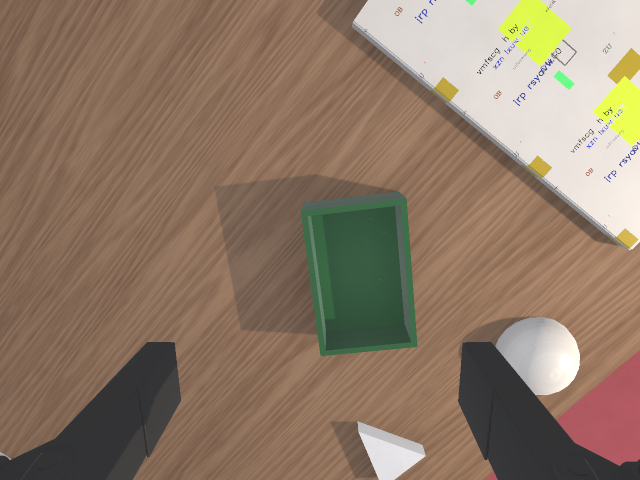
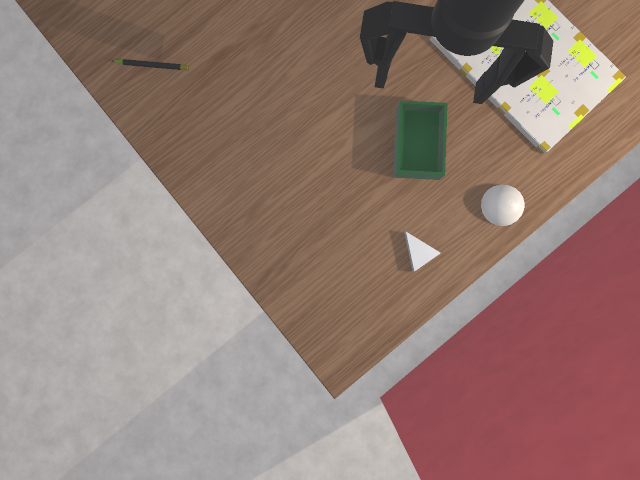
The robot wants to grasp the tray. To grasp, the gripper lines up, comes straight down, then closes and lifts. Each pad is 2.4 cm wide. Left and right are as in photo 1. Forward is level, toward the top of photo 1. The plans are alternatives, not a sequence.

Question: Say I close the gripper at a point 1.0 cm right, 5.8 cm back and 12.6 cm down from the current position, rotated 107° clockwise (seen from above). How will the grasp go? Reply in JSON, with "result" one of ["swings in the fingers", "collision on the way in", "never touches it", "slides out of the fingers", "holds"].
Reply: {"result": "never touches it"}

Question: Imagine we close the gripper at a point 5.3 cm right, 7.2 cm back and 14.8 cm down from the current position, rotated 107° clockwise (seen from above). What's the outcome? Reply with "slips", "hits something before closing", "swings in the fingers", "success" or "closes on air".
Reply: hits something before closing

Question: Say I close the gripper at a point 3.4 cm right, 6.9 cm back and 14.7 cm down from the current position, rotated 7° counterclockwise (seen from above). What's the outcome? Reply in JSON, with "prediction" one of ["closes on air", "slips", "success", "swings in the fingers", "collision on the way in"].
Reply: {"prediction": "success"}

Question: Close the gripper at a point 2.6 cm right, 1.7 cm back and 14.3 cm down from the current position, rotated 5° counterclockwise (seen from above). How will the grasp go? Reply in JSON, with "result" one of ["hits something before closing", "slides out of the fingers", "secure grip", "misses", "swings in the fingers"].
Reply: {"result": "secure grip"}

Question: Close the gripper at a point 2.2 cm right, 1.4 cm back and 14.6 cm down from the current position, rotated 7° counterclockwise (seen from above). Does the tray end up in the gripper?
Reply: Yes

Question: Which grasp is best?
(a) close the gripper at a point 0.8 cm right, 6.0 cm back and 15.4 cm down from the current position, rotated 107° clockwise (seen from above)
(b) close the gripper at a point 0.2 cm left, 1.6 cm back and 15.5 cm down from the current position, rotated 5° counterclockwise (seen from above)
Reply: (a)
